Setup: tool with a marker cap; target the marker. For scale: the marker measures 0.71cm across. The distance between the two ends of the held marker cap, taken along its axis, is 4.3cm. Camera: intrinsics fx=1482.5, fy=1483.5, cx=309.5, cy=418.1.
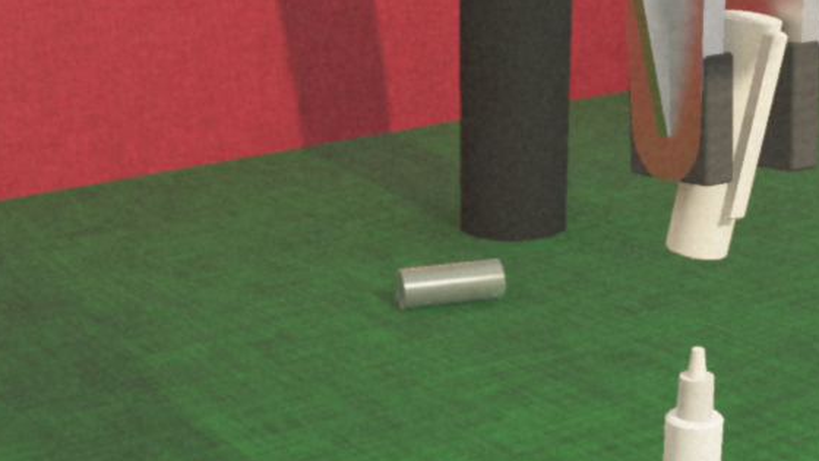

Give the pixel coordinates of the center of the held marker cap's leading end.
(695, 249)

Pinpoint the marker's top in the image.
(698, 349)

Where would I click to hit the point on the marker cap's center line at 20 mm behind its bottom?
(719, 146)

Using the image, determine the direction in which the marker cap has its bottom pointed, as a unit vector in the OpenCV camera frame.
[-0.10, 0.89, 0.44]

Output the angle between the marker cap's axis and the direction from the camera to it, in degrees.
72

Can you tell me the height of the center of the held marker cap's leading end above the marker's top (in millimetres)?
20.3

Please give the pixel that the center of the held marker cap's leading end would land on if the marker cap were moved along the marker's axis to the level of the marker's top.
(690, 350)

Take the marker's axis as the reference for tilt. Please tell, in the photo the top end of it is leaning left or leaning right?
right

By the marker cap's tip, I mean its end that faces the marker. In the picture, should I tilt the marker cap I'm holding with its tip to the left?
No

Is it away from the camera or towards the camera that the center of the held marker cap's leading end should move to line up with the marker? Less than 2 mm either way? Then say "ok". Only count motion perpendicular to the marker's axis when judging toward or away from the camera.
ok

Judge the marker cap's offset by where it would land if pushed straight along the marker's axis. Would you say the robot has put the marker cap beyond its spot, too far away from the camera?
No
